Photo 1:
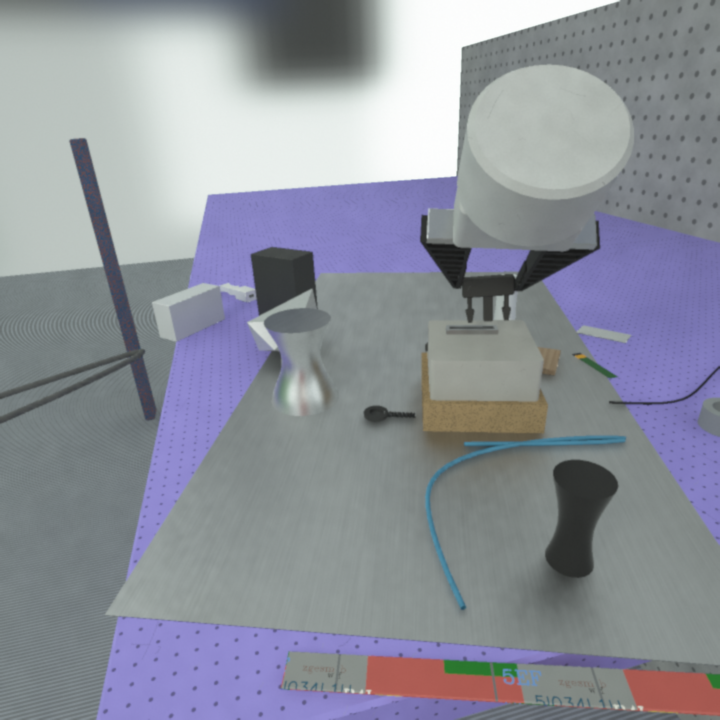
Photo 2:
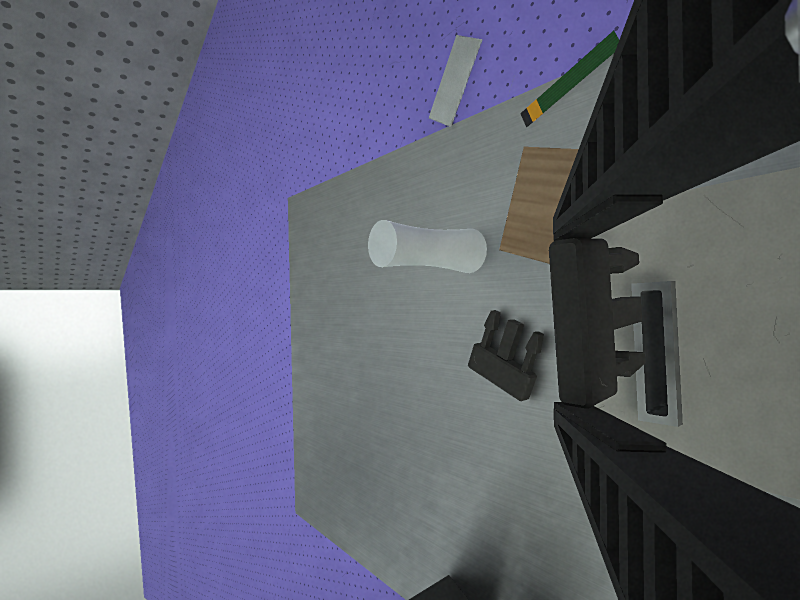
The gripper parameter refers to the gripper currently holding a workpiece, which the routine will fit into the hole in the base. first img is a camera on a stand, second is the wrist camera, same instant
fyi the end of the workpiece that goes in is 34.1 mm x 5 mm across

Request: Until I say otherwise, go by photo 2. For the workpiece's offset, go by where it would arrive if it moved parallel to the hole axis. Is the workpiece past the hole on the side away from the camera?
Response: Yes
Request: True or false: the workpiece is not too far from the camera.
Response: False
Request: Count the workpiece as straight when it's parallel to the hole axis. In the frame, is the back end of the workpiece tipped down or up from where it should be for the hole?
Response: down
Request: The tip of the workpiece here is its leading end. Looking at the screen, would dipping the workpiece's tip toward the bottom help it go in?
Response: Yes
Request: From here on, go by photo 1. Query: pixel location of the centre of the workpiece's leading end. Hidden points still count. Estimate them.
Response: (487, 320)
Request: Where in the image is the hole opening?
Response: (471, 327)
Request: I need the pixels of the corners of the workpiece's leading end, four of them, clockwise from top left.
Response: (467, 320), (507, 318), (508, 320), (468, 322)
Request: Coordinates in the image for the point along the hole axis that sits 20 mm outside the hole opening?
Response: (473, 303)
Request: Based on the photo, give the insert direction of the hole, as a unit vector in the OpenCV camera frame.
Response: [0.04, 0.90, 0.44]
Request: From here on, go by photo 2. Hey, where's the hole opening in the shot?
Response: (653, 352)
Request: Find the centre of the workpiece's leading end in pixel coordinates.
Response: (632, 308)
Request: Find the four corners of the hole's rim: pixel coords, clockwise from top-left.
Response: (640, 290), (661, 289), (668, 417), (646, 413)
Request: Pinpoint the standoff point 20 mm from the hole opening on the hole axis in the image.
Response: (622, 360)
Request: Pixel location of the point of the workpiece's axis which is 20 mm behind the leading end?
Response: (599, 316)
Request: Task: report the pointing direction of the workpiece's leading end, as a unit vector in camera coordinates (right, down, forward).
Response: [0.76, -0.09, 0.64]
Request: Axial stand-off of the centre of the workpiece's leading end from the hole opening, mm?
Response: 4.6 mm
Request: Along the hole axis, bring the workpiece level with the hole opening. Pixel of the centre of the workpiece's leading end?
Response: (639, 308)
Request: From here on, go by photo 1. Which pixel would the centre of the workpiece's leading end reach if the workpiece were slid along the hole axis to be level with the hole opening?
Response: (487, 326)
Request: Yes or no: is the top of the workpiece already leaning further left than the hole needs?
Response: yes
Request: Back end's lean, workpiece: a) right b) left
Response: b
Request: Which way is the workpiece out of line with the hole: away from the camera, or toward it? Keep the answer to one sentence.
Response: It is out of line away from the camera.
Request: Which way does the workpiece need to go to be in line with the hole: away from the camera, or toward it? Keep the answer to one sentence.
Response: It needs to go toward the camera.
